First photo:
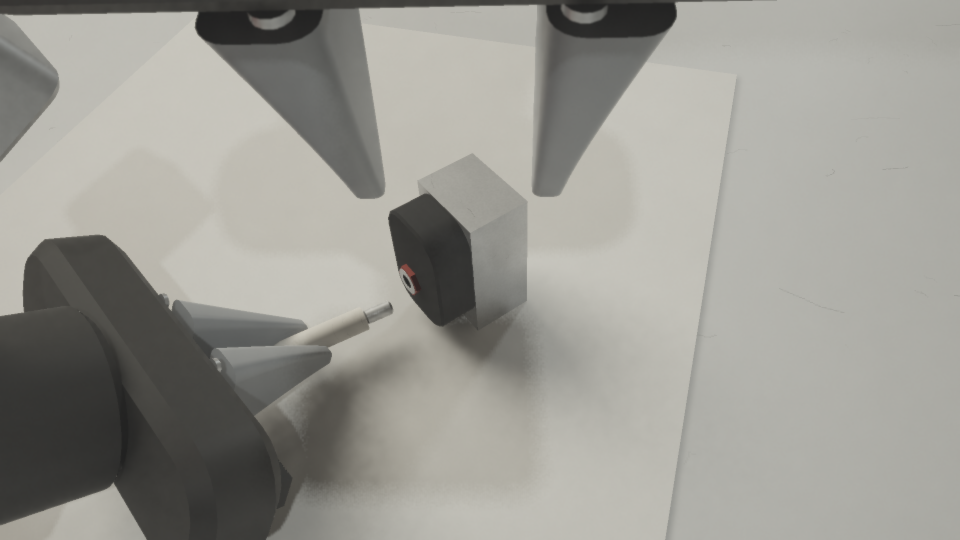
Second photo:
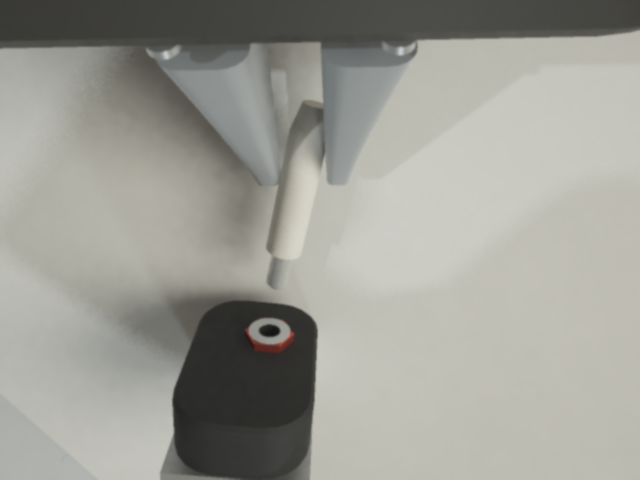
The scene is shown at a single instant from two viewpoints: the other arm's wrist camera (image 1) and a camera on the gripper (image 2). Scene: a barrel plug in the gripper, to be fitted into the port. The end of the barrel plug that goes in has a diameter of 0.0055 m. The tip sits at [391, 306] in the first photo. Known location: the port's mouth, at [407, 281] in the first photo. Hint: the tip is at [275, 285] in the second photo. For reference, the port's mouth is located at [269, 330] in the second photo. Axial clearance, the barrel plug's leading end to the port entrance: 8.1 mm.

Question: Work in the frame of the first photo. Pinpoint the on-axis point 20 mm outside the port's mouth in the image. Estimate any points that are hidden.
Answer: [360, 307]
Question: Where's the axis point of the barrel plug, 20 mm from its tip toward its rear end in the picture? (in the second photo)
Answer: [290, 218]
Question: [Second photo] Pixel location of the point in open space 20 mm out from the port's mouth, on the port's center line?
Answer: [273, 263]
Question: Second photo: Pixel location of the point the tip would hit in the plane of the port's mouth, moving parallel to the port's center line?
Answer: [274, 310]
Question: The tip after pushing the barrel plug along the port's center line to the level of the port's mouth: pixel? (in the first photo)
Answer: [409, 296]
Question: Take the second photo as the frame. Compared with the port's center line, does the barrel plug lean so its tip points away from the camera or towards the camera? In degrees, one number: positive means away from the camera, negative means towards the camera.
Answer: 0.7
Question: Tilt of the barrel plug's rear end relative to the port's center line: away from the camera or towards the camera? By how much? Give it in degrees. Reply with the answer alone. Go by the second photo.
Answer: 0.7° towards
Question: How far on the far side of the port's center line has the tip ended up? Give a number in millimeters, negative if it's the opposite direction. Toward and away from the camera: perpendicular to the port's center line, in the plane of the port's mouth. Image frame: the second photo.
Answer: 9
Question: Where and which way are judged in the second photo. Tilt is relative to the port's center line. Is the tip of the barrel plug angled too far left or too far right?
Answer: Too far left
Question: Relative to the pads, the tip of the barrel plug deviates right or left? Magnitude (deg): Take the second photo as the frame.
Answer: 13.9° left
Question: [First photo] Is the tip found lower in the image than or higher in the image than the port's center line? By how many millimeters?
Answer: 5 mm lower
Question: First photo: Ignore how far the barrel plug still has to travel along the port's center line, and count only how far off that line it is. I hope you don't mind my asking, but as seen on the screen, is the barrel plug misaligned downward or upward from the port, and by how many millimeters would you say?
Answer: Downward, 5 mm
